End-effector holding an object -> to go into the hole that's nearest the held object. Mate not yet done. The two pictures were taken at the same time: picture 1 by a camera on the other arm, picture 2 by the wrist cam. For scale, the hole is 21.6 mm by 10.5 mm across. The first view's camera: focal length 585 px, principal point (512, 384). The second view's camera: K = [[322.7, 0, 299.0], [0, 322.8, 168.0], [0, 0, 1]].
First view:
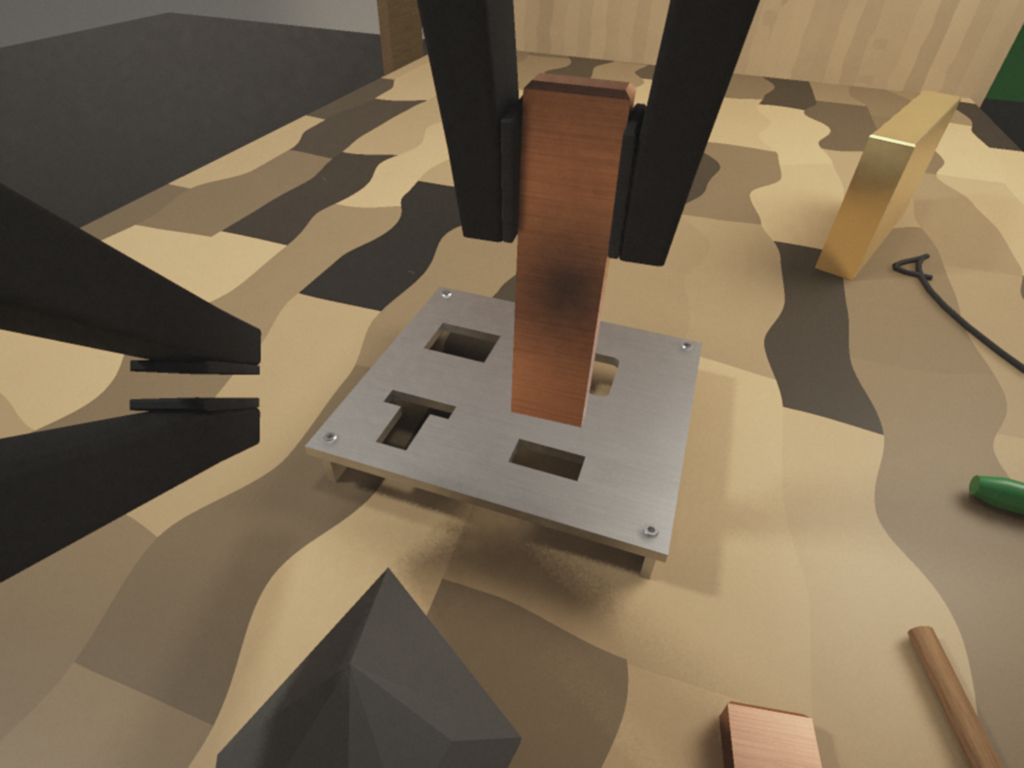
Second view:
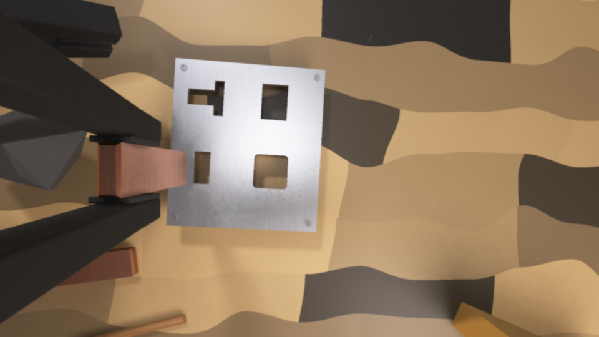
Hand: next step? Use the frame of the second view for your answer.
Roll the object 3° clockwise, as seen from its back end. Move the object 7 mm to the right. Then slide it straight in.
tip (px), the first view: (548, 413)
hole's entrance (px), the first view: (547, 459)
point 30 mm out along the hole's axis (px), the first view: (554, 385)
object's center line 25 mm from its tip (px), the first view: (556, 337)
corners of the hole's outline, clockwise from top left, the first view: (519, 438), (585, 456), (577, 481), (508, 462)
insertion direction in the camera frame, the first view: [-0.03, 0.76, 0.65]
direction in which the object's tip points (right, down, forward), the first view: [-0.03, 0.76, 0.65]
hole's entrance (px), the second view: (201, 167)
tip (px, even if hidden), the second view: (179, 168)
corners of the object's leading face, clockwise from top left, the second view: (175, 154), (184, 154), (184, 182), (175, 182)
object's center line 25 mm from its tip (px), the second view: (165, 168)
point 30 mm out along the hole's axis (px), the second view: (189, 168)
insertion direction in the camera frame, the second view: [-0.07, -0.01, 1.00]
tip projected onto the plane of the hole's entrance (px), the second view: (191, 168)
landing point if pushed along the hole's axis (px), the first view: (542, 475)

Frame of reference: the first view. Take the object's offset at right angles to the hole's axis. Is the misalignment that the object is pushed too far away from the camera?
No

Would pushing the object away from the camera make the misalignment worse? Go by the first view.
No
